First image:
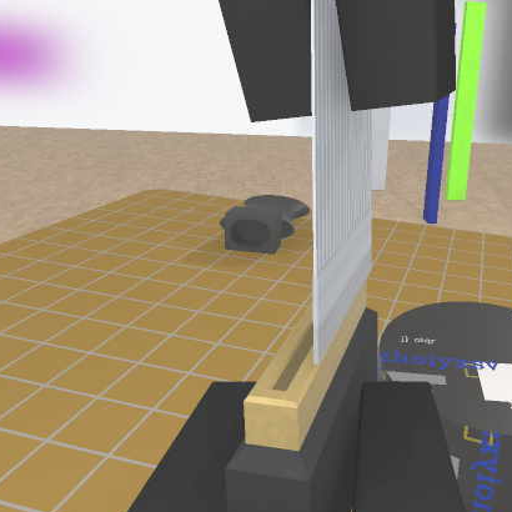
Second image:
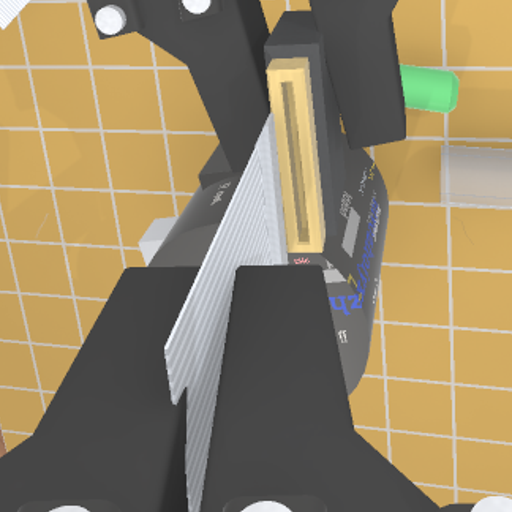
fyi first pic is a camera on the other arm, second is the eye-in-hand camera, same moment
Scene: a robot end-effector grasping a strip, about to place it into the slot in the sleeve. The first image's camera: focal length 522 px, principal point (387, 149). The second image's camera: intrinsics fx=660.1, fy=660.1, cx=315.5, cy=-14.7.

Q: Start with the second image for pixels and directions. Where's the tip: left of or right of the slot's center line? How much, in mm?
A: left, 1 mm

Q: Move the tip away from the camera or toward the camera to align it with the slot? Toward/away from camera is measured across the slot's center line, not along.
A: toward

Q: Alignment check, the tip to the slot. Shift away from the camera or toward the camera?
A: toward
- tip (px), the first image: (347, 308)
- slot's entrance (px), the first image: (318, 322)
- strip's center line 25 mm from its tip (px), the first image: (348, 116)
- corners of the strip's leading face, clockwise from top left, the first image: (367, 271), (370, 271), (319, 361), (315, 361)
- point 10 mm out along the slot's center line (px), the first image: (316, 245)
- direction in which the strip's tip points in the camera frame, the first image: [-0.02, 0.98, 0.18]
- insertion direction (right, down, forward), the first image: [-0.01, 0.98, 0.18]
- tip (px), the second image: (279, 190)
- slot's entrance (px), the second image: (294, 165)
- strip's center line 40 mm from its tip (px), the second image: (198, 429)
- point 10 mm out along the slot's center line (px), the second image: (283, 204)
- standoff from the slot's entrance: 0 mm
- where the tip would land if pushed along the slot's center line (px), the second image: (279, 189)
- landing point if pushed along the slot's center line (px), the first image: (347, 309)
